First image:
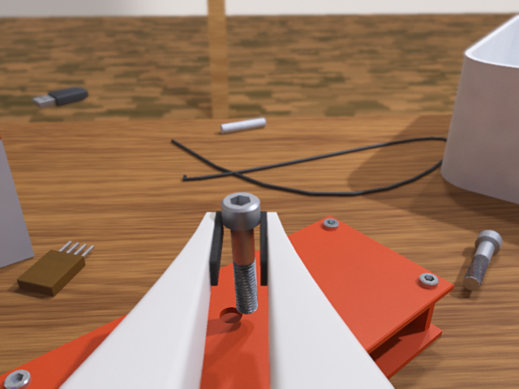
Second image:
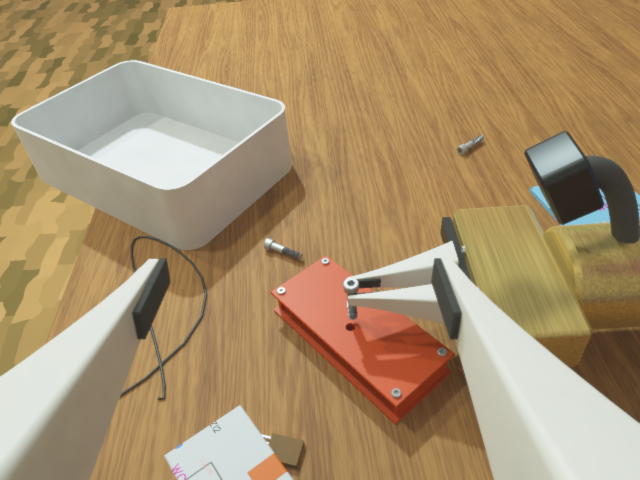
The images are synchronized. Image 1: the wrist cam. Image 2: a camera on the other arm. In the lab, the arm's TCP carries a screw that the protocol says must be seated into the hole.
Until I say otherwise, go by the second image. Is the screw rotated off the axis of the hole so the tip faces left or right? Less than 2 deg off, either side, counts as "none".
none

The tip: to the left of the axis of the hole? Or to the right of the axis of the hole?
Right

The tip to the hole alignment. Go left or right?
Left

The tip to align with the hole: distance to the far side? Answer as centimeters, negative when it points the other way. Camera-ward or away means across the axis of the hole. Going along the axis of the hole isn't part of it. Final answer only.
-0.5

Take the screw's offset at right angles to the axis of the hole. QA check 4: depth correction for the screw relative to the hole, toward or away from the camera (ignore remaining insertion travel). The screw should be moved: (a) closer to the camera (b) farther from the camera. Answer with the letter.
a

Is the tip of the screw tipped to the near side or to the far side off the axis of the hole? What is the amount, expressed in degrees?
Far side, 2 deg

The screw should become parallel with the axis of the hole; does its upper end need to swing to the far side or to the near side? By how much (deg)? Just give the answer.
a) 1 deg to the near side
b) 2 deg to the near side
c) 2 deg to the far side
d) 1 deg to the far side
c
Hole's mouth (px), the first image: (230, 315)
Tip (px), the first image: (247, 307)
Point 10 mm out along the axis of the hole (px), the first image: (229, 287)
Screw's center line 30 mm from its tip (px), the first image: (241, 211)
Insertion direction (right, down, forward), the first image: [0.00, 0.87, 0.49]
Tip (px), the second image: (352, 316)
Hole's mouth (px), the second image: (350, 326)
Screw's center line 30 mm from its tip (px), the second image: (351, 286)
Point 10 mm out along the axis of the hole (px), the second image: (350, 317)
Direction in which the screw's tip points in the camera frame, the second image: [0.08, 0.70, 0.71]
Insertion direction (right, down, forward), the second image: [0.06, 0.73, 0.68]
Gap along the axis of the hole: 0.5 cm
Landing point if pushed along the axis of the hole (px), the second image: (353, 321)
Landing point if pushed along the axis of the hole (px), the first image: (247, 320)

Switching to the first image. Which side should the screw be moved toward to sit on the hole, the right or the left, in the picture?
left

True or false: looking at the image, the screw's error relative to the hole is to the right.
True
